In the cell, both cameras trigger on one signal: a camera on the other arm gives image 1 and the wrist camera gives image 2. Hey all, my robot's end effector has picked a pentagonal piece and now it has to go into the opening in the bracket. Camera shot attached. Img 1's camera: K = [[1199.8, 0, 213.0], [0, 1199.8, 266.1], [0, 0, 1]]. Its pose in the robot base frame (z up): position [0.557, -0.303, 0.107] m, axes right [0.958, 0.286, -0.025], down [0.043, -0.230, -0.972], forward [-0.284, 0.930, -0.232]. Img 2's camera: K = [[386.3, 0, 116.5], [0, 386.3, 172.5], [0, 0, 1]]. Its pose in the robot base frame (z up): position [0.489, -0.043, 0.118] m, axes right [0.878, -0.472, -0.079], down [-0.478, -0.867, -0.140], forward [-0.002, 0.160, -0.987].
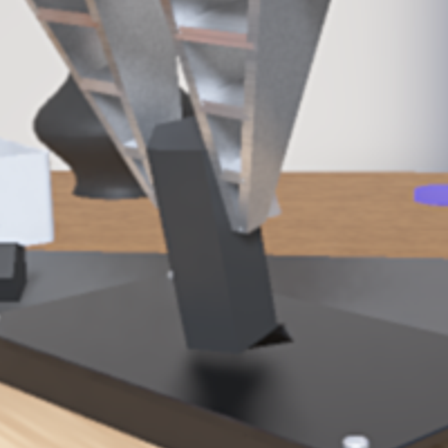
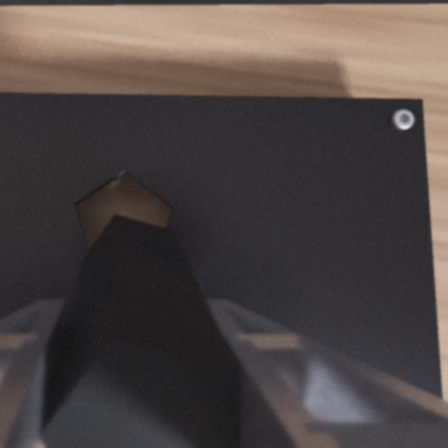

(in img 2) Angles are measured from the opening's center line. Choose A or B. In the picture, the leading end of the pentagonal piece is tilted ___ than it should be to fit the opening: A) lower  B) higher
B

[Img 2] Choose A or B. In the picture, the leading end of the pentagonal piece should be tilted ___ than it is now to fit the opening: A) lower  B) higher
A

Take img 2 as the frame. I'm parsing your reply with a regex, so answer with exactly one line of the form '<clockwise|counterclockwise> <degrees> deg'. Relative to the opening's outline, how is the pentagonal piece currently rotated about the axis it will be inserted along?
counterclockwise 21 deg

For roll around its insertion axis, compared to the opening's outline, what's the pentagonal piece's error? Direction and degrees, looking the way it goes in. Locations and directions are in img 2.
Counterclockwise 21°

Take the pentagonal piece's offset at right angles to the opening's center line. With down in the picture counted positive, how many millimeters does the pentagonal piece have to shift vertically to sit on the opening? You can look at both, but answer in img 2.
-8.3 mm

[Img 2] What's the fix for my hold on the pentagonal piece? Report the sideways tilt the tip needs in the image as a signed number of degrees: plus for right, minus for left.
4°
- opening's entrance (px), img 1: [247, 335]
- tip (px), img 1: [229, 330]
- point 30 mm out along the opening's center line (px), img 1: [244, 211]
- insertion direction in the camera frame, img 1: [0.03, 0.97, 0.23]
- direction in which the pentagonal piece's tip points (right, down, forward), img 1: [0.17, 0.87, 0.46]
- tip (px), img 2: [131, 259]
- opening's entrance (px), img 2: [122, 222]
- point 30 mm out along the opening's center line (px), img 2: [111, 220]
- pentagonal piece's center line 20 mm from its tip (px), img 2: [135, 299]
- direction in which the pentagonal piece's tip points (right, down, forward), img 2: [0.00, -0.14, 0.99]
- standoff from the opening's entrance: 3.5 mm
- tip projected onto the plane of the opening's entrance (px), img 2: [132, 257]
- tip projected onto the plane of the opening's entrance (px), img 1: [229, 344]
